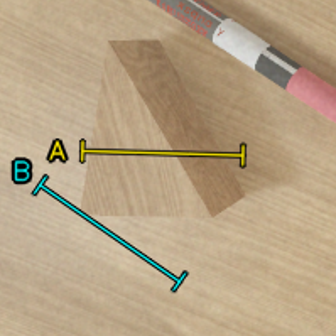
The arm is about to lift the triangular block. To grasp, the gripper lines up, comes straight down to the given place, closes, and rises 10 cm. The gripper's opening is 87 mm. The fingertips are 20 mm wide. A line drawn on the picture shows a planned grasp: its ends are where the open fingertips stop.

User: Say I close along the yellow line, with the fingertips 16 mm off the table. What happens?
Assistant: It's held firmly, and lifts cleanly.
